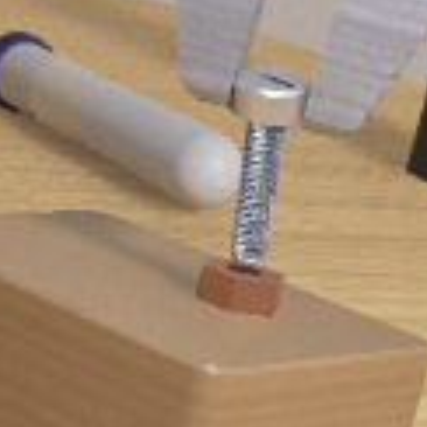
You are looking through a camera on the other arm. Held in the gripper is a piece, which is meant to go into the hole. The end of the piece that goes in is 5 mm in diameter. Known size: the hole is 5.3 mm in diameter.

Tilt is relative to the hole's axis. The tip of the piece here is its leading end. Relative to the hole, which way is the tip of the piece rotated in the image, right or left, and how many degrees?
Right, 5 degrees

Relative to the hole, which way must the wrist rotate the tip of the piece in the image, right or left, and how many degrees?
Left, 5 degrees

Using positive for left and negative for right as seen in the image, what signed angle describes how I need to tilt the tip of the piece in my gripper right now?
5°

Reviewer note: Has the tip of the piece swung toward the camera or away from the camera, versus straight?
The tip has swung 13° away from the camera.
